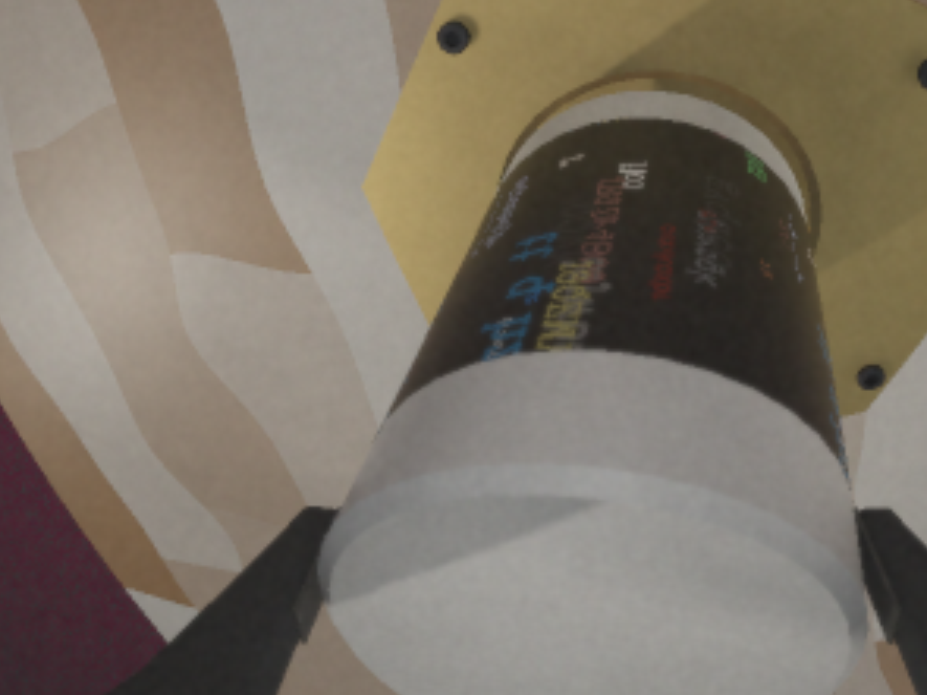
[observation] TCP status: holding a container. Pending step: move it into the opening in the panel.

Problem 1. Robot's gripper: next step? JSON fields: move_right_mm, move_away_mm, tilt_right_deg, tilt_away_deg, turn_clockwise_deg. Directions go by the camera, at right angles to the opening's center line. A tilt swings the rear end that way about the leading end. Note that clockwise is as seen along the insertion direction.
{"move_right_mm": 1.2, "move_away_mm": 0.7, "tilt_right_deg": 0, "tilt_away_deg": 0, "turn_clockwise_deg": 0}
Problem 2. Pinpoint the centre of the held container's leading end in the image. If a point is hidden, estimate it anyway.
(650, 227)
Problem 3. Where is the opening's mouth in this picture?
(657, 222)
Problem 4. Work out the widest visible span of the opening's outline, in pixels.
304 px
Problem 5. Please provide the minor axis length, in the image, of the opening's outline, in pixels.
260 px
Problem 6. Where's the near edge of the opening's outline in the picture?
(675, 82)
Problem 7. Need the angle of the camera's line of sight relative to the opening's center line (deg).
30 deg
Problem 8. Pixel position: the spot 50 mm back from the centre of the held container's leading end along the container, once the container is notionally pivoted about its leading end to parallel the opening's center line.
(624, 399)
